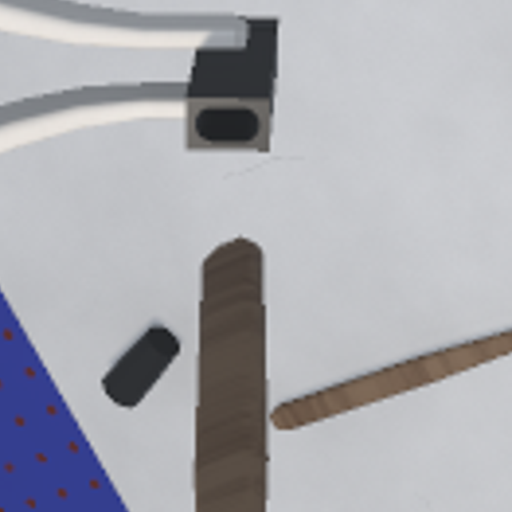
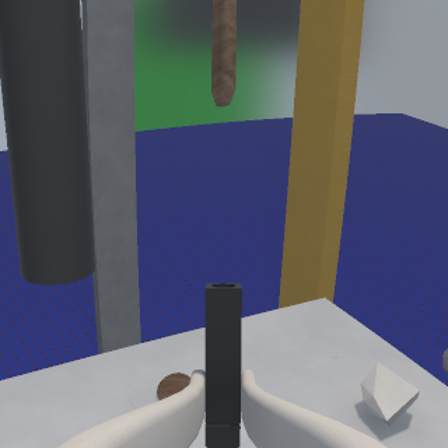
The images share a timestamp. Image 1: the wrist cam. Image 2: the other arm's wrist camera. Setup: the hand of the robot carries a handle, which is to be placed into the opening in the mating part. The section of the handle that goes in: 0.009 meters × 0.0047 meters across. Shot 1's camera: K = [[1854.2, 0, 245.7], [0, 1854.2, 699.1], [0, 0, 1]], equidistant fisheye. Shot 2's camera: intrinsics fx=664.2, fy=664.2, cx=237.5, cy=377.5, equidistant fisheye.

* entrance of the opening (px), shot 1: [227, 124]
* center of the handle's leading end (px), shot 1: [232, 249]
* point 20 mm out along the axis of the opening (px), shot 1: [219, 172]
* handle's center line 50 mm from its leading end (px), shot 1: [231, 433]
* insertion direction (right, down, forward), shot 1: [0.05, -0.64, 0.77]
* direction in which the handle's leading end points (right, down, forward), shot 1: [0.00, -0.64, 0.77]
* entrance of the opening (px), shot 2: [223, 285]
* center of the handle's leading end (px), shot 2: [223, 104]
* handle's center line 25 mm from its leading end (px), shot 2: [224, 19]
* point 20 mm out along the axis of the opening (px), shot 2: [224, 210]
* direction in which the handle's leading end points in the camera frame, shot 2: [-0.01, 0.98, 0.18]
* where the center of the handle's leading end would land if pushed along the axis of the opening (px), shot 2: [221, 284]
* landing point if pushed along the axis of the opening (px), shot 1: [249, 121]
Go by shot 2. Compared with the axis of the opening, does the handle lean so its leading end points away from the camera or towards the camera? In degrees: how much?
towards, 3 degrees
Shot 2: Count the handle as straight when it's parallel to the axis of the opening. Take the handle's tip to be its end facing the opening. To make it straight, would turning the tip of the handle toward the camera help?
No
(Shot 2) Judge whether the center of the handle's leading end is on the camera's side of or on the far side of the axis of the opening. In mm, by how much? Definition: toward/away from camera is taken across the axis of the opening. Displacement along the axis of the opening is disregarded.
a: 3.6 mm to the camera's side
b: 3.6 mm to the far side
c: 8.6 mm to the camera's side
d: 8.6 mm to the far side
b
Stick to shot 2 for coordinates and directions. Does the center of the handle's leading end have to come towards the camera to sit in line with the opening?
yes
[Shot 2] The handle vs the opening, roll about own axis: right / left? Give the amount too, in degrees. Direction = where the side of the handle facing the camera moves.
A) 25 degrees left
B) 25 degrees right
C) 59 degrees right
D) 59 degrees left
B
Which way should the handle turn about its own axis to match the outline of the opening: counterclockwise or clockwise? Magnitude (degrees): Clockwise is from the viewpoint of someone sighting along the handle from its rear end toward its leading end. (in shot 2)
clockwise, 25 degrees
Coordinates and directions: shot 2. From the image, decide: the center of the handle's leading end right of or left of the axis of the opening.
left
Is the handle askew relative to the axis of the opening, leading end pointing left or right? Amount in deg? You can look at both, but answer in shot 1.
left, 3 degrees
